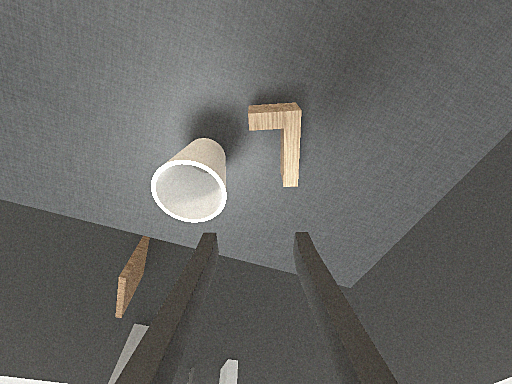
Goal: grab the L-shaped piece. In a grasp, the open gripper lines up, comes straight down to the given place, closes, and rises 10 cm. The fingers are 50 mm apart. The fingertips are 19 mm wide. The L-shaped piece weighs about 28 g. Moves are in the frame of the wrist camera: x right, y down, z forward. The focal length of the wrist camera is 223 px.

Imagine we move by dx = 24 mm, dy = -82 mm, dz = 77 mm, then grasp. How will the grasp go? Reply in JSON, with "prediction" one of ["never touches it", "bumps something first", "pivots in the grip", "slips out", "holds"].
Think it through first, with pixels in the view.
Open fingertips: [254, 143] and [304, 142]
Their height above the table: 10 mm
Way in: clear.
The fingers overlap it by 22 mm from their tips.
Width at the pads: 14 mm
Once gripped, the pads press on it head-on.
Weight: about 28 g
Center of mass: [282, 138], 10 mm horizontally from the middle of where it's gripped
The pads can hold that.
Answer: {"prediction": "holds"}

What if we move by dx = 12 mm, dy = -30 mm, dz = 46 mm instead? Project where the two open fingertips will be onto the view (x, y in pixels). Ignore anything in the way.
[240, 195] and [298, 195]

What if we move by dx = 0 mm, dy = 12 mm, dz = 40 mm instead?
[225, 246] and [285, 245]

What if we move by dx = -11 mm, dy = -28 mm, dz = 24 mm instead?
[208, 198] and [274, 198]

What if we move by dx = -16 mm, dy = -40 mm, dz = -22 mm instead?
[181, 179] and [271, 179]
